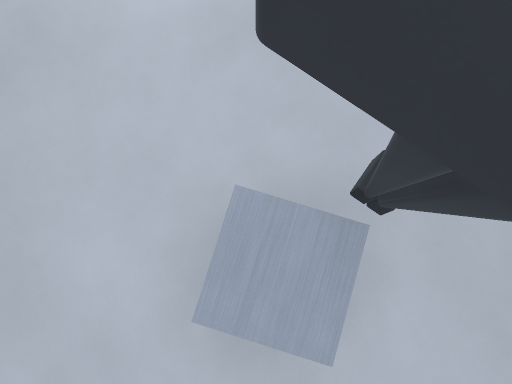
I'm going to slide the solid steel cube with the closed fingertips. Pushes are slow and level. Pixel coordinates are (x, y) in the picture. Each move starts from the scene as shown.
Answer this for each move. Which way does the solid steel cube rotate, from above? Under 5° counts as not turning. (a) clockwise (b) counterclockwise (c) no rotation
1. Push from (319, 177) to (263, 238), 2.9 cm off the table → b
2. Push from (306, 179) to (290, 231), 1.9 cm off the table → c
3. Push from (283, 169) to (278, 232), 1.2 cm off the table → c
